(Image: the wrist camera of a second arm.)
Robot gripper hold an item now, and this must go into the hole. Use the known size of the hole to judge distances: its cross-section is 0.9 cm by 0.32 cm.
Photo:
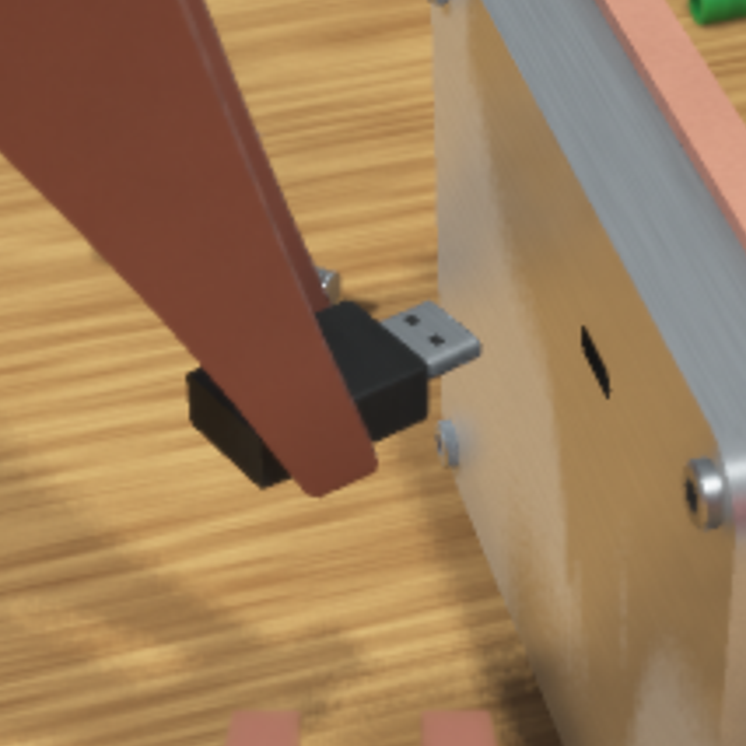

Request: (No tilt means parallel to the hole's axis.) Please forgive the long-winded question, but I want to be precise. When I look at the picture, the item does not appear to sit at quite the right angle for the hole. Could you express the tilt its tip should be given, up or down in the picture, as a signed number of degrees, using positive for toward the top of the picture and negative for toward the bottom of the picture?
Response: -13°
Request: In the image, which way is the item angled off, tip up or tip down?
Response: Tip up
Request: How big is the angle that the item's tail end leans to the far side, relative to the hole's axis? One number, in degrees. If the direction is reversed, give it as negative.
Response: -18
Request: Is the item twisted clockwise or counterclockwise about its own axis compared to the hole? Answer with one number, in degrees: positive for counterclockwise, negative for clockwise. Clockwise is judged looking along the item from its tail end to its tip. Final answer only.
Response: -1
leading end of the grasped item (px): [455, 328]
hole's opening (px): [595, 361]
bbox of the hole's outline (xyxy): [580, 325, 610, 399]
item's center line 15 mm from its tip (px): [313, 391]
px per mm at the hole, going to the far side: 2.7
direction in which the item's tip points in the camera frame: [0.82, -0.41, 0.41]
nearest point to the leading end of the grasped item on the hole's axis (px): [465, 384]
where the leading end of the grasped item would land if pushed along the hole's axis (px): [584, 305]
